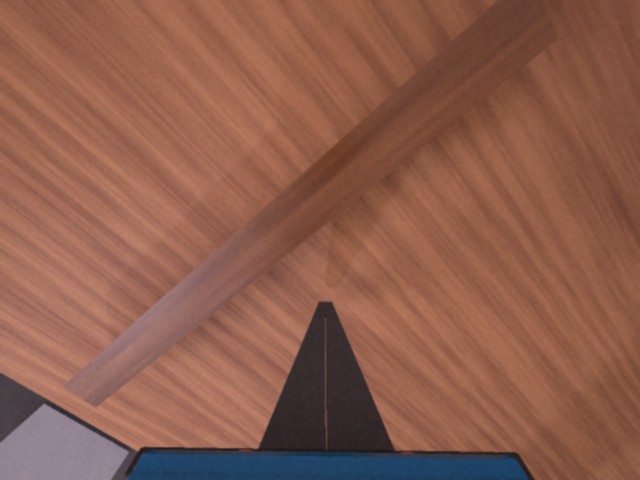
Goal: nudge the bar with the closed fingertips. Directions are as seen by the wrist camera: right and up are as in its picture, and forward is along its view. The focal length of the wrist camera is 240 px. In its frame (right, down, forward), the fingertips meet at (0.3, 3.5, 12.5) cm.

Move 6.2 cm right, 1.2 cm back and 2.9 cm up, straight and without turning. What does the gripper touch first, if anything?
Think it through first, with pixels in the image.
Path of the gripper's tip: (325, 307) to (456, 252)
Height above the table: 0.9 cm to 0.9 cm
Nothing is in the way.
Answer: Nothing
